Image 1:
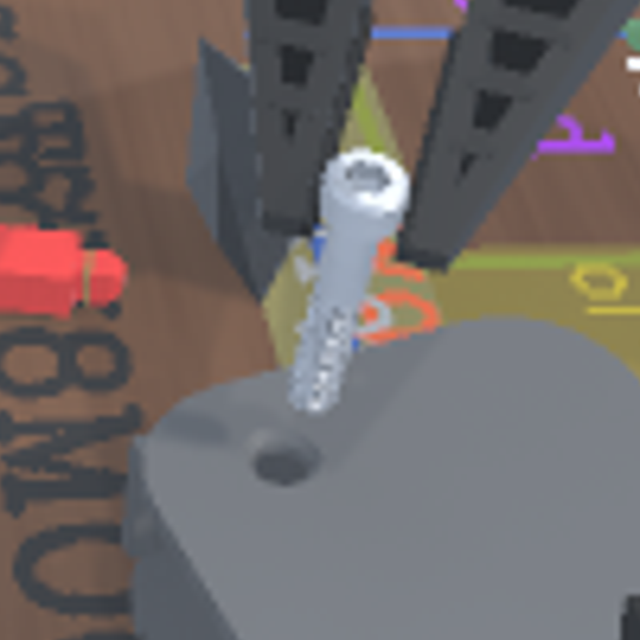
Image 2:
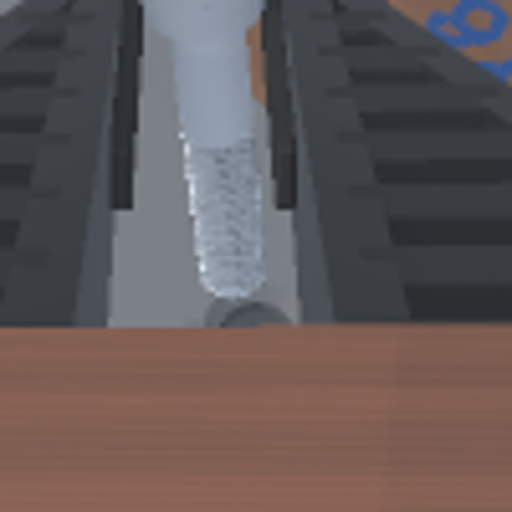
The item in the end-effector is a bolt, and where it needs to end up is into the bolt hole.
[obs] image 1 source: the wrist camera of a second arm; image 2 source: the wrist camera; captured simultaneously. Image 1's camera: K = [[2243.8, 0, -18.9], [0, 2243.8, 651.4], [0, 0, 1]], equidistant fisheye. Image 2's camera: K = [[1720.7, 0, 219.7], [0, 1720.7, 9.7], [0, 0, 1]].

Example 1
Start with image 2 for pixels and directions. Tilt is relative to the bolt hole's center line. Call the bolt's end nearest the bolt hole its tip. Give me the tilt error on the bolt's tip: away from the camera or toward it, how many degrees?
Toward the camera, 7°
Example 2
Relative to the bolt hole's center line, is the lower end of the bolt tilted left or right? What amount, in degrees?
right, 5°
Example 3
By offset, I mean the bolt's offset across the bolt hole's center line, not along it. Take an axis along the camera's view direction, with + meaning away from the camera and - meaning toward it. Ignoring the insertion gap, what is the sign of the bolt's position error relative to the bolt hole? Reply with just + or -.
-
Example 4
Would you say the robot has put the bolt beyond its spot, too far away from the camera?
No
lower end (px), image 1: (311, 394)
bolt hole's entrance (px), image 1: (281, 456)
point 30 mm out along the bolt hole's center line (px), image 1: (311, 266)
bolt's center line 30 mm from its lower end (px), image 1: (357, 220)
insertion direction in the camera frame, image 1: [-0.02, 0.65, 0.76]
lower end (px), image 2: (233, 273)
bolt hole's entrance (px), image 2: (257, 328)
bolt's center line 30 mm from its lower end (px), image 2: (205, 18)
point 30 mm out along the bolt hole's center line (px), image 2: (264, 128)
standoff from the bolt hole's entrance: 10 mm
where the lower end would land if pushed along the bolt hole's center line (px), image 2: (232, 335)
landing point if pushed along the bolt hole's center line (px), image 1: (301, 456)
